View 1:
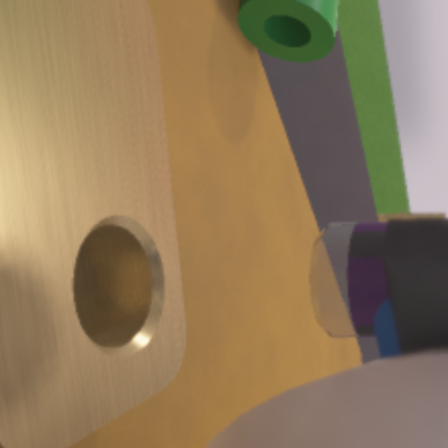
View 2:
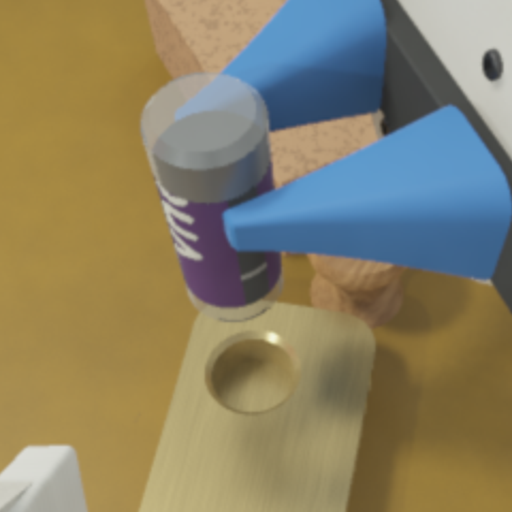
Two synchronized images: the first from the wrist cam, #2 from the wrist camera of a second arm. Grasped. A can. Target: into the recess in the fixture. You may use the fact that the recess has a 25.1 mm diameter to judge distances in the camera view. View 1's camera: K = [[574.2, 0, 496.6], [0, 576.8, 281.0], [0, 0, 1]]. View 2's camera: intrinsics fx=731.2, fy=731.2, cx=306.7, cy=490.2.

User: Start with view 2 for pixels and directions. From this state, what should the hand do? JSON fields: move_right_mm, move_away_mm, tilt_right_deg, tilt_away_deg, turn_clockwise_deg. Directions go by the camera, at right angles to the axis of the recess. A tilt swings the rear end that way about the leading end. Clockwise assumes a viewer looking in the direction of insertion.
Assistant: {"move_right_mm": 0.3, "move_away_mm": 0.3, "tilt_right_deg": 0, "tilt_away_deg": 0, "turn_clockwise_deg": 0}
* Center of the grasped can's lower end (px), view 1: (324,280)
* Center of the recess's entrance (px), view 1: (124,286)
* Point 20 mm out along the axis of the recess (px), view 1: (222,284)
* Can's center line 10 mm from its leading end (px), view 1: (373,279)
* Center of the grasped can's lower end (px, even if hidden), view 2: (236,286)
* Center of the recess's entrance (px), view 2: (252,371)
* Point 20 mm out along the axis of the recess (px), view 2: (245,333)
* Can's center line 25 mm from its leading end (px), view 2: (222,213)
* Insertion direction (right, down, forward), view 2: [0.02, 0.36, 0.93]
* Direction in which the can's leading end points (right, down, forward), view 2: [0.03, 0.36, 0.93]
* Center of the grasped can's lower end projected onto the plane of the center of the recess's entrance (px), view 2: (251,372)
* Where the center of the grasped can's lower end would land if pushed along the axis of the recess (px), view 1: (124,284)
